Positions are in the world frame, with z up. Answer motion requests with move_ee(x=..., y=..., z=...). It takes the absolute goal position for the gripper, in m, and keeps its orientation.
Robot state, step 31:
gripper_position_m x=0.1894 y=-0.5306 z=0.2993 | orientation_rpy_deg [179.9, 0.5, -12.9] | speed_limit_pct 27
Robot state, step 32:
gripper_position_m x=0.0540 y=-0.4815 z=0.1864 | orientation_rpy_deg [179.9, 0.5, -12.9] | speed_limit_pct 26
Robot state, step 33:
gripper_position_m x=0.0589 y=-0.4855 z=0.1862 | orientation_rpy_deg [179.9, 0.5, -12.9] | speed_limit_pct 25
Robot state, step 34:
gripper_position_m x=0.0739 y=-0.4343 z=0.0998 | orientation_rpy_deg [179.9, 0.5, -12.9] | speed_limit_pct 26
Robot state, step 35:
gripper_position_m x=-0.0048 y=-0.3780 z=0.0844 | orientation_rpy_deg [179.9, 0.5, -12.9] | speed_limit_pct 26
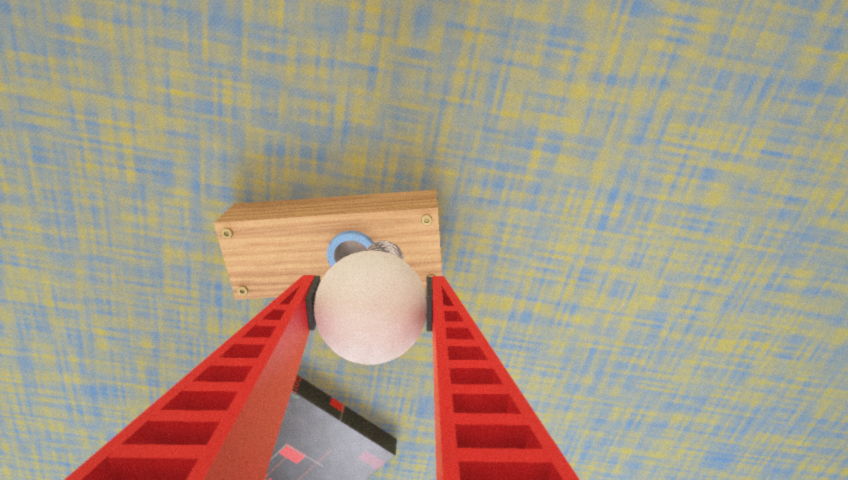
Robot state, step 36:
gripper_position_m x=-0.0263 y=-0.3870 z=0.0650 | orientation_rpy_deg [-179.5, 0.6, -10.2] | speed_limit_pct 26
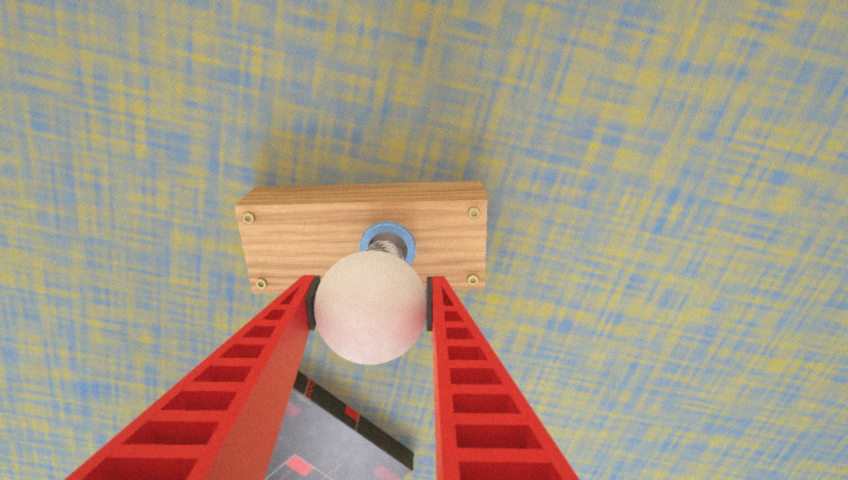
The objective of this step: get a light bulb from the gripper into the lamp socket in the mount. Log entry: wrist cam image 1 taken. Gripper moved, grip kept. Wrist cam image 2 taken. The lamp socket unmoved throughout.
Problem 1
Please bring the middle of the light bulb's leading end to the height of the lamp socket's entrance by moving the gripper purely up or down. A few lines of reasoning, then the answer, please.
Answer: Now at x=-0.0263 y=-0.3870 z=0.0650
Move by x=0.0000 y=0.0000 z=-0.0066
x: -0.0263 + 0.0000 = -0.0263
y: -0.3870 + 0.0000 = -0.3870
z: 0.0650 - 0.0066 = 0.0584
Answer: move_ee(x=-0.0263, y=-0.3870, z=0.0584)
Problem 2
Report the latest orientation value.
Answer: [-179.5, 0.6, -10.2]
